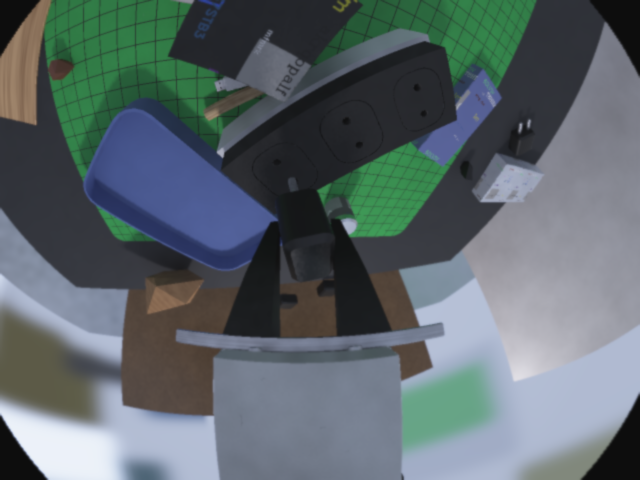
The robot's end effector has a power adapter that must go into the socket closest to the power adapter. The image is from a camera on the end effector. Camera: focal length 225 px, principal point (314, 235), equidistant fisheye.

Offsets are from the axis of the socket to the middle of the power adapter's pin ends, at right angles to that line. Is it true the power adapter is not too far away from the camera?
No
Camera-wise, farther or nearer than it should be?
Farther
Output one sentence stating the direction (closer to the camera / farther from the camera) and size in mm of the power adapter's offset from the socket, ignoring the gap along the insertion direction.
The power adapter is 4.9 mm farther from the camera.
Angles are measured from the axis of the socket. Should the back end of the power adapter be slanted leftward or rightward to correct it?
It should be slanted leftward.
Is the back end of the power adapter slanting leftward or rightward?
It slants rightward.
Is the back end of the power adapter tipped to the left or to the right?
right
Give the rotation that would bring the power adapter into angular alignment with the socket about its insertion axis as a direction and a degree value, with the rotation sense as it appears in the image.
anticlockwise 27 deg
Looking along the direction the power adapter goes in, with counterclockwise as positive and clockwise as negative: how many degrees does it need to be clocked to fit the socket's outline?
27°
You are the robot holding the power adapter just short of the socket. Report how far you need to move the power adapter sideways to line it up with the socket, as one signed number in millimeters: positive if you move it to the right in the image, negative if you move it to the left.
-2.2 mm
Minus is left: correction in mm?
-2.2 mm
